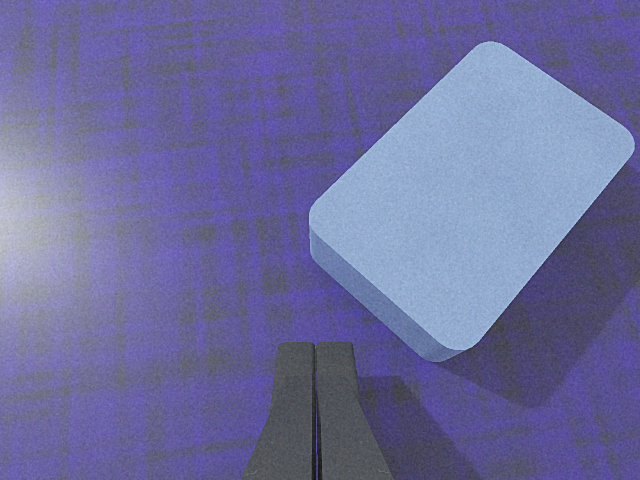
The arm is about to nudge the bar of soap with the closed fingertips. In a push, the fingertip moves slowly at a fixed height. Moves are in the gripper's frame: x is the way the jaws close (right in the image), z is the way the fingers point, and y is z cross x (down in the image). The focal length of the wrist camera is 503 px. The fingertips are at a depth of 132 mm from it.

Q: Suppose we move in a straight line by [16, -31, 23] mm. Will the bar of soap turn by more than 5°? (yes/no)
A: yes

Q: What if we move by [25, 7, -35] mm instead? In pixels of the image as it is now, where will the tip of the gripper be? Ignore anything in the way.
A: [440, 478]

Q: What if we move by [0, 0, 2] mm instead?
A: [315, 355]

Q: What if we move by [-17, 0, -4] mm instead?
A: [250, 367]
